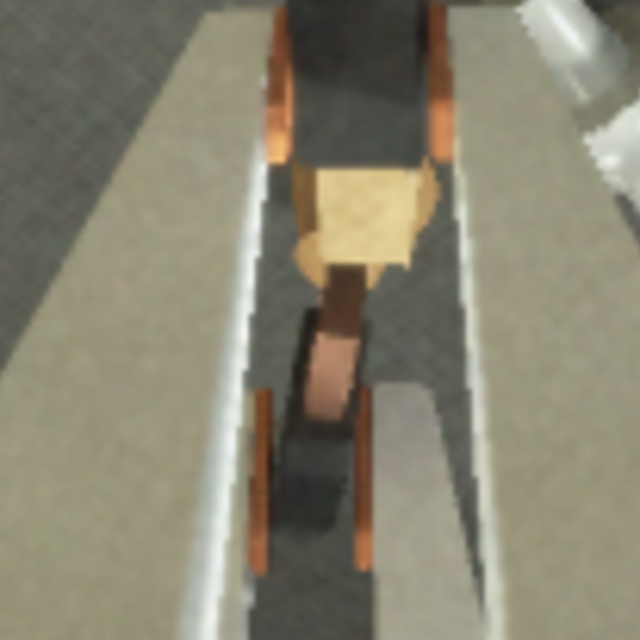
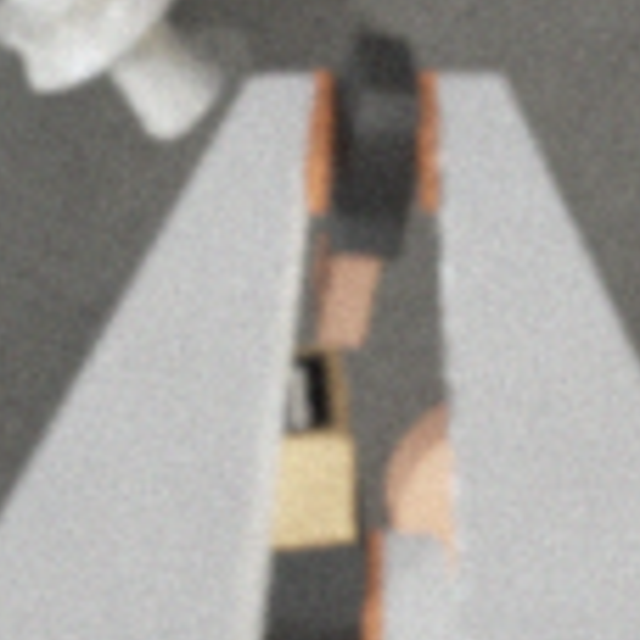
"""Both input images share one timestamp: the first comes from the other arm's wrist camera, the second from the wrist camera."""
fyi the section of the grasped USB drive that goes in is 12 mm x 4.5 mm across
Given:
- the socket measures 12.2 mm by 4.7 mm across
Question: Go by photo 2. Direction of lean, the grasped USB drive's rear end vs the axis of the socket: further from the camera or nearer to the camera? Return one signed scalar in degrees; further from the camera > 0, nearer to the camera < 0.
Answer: 1
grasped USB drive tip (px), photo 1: [345, 293]
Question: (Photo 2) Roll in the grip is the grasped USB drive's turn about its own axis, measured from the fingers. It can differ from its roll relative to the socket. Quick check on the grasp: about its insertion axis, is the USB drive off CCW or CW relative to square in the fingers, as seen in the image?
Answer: CCW
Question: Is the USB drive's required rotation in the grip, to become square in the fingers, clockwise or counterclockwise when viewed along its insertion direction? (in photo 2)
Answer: Clockwise
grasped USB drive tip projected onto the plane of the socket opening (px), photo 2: [336, 395]
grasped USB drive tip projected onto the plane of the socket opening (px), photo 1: [340, 214]
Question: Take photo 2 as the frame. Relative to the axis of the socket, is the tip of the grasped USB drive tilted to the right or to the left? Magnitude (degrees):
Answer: 11 deg left
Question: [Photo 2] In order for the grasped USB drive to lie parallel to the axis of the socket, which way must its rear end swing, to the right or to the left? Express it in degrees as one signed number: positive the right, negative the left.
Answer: -11
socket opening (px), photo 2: [305, 390]
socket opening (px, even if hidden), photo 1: [374, 206]
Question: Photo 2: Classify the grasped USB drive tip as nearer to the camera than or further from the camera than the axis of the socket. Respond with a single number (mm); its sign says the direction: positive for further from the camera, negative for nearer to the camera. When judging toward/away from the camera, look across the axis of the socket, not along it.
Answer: -1.1
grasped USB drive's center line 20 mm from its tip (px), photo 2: [370, 147]
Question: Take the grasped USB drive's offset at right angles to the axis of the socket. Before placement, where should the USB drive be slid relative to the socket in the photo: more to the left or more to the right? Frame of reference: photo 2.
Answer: It should be slid more to the left.
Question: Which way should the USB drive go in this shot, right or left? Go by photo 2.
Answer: It should go left.
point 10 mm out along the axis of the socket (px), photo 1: [377, 279]
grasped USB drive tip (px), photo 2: [335, 311]
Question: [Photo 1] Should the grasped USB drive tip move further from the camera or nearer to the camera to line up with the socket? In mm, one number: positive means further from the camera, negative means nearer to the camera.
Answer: 0.7
